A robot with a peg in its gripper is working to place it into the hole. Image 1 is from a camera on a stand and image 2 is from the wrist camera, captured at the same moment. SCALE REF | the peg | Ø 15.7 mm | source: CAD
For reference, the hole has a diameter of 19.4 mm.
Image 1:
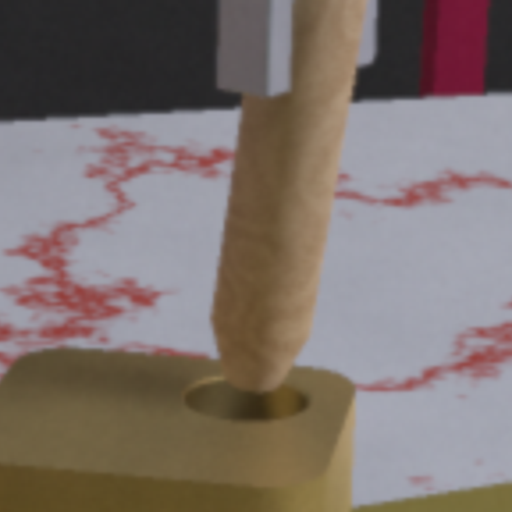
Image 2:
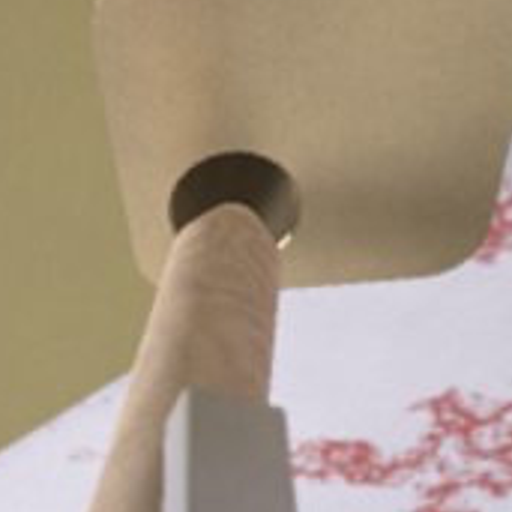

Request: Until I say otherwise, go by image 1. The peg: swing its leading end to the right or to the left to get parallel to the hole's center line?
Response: right

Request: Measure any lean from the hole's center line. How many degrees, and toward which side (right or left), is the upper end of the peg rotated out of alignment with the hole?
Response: 6° to the right

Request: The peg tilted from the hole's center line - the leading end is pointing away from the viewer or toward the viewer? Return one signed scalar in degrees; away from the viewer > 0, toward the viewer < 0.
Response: 9

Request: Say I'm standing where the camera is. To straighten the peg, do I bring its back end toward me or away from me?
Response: Away
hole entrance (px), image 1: (246, 397)
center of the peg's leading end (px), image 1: (252, 377)
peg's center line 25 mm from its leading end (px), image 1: (274, 235)
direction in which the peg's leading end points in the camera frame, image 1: [-0.13, 0.85, 0.51]
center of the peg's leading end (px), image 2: (232, 231)
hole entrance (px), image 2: (235, 211)
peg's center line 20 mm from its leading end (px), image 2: (217, 307)
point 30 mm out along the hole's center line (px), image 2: (246, 353)
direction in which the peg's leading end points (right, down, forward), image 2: [0.13, -0.65, 0.75]
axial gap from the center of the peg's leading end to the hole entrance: 3 mm
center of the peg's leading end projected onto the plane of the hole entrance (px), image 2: (231, 220)
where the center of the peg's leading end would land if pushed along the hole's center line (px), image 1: (251, 394)

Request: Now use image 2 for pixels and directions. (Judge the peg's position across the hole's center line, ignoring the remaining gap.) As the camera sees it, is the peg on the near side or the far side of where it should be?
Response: the far side

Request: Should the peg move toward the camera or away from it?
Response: toward
